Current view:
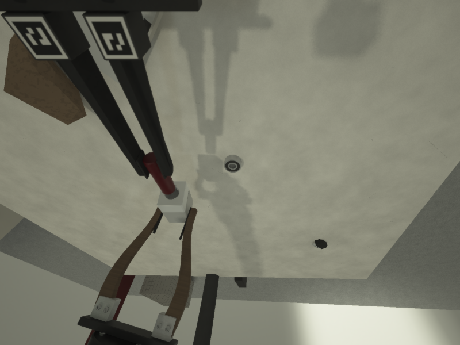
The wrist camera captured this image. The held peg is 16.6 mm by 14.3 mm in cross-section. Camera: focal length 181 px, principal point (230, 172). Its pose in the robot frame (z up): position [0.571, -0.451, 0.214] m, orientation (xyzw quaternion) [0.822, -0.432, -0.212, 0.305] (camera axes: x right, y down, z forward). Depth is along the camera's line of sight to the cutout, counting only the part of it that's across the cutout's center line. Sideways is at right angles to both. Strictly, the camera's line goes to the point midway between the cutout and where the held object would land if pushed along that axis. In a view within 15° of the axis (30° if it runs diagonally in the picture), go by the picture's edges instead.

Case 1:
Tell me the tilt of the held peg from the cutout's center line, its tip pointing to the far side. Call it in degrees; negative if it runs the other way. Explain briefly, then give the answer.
Tip at (168, 189)
50 mm back along its center line: (151, 158)
If it were straight, that would be at (152, 157)
The difference has a component of 0.6 px to the near side
At about 0.83 px/mm, that's 0.6 / 0.83 = 0.7 mm
Its tail end leans asin(0.7 / 50) = 1° that way, so its tip points to the far side
=> 1
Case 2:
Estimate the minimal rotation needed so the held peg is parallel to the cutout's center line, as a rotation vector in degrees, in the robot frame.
[-1, 1, -1]
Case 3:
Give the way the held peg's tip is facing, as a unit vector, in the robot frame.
[-0.83, -0.53, -0.18]
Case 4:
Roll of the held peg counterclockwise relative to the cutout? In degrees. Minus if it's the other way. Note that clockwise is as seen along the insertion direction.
-9
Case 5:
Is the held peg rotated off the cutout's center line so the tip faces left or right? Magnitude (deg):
right, 1°
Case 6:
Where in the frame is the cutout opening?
(172, 192)
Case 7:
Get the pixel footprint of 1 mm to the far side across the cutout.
0.7
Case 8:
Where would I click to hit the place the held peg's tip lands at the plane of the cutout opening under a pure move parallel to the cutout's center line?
(171, 194)
